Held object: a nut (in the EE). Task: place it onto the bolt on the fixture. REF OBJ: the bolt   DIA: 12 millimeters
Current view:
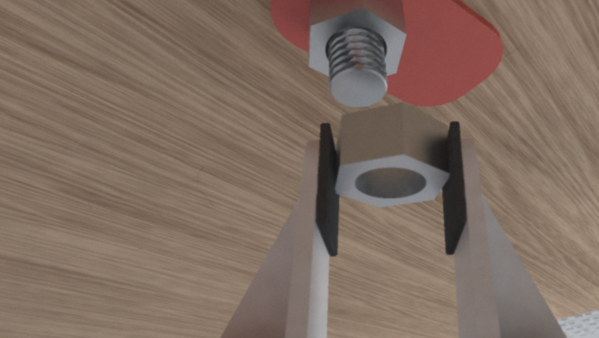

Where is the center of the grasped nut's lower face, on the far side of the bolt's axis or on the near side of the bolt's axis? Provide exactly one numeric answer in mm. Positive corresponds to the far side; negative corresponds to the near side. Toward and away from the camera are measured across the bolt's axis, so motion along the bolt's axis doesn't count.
0

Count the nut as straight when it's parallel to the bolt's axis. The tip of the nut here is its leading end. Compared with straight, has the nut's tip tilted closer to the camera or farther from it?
Closer to the camera.

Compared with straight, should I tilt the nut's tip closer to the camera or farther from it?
Farther from the camera.

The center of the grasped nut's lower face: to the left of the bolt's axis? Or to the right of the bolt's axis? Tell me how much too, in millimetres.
Right, 5 mm

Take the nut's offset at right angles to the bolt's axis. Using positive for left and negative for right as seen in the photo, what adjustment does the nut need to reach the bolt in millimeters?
+5 mm

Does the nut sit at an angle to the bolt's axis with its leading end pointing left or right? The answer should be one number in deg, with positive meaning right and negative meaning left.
4

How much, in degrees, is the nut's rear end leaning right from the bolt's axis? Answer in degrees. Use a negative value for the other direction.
-4
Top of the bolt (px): [358, 89]
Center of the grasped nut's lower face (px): [389, 134]
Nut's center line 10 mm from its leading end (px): [390, 182]
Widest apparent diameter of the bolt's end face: 58 px
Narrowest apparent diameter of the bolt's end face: 39 px
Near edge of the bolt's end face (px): [356, 69]
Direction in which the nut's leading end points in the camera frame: [-0.01, -0.92, 0.39]
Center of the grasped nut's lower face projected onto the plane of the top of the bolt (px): [385, 86]
